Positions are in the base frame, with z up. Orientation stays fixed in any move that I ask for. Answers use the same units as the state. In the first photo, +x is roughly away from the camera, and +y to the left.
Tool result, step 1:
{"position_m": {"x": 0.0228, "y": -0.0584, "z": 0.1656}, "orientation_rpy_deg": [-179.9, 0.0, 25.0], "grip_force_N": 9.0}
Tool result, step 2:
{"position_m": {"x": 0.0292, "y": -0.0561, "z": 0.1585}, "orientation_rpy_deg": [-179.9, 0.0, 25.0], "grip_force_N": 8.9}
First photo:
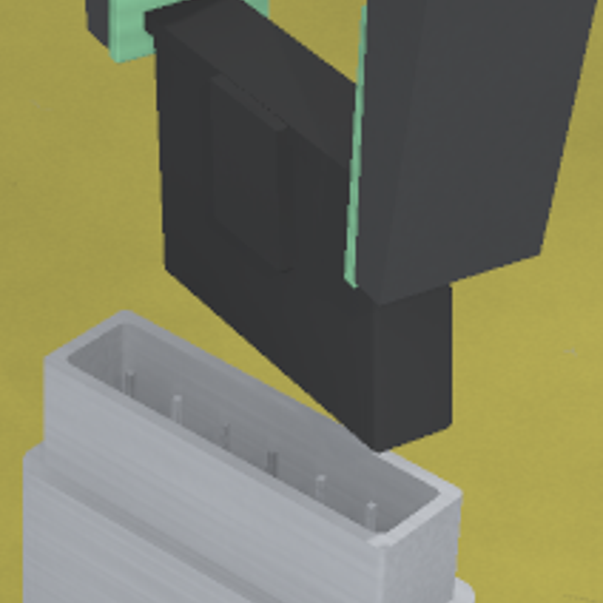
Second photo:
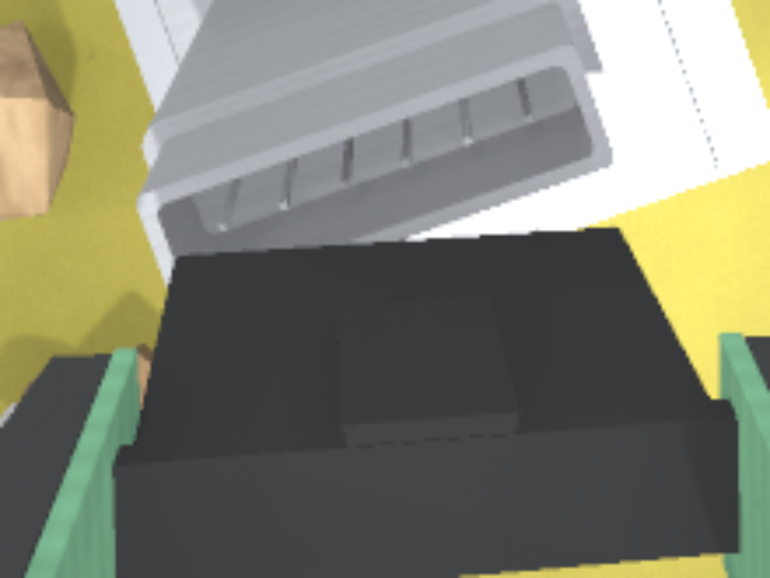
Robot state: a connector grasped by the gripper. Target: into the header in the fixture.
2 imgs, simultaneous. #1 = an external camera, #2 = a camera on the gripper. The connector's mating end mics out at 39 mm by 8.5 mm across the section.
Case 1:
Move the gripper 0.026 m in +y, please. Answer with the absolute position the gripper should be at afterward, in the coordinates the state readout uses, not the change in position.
{"x": 0.0292, "y": -0.0301, "z": 0.1585}
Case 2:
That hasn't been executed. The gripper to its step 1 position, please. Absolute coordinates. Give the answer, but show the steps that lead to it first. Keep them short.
Now at {"x": 0.0292, "y": -0.0561, "z": 0.1585}
Move by {"x": -0.0064, "y": -0.0023, "z": 0.0071}
x: 0.0292 - 0.0064 = 0.0228
y: -0.0561 - 0.0023 = -0.0584
z: 0.1585 + 0.0071 = 0.1656
Final answer: {"x": 0.0228, "y": -0.0584, "z": 0.1656}
